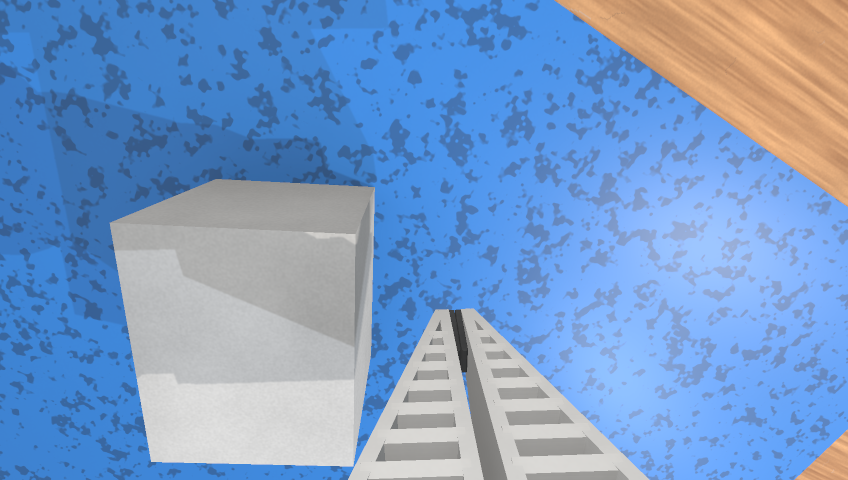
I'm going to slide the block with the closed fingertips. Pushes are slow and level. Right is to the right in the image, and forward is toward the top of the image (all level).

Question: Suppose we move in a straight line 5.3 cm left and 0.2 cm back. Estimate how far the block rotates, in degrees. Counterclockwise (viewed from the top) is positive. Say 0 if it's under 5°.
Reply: 0
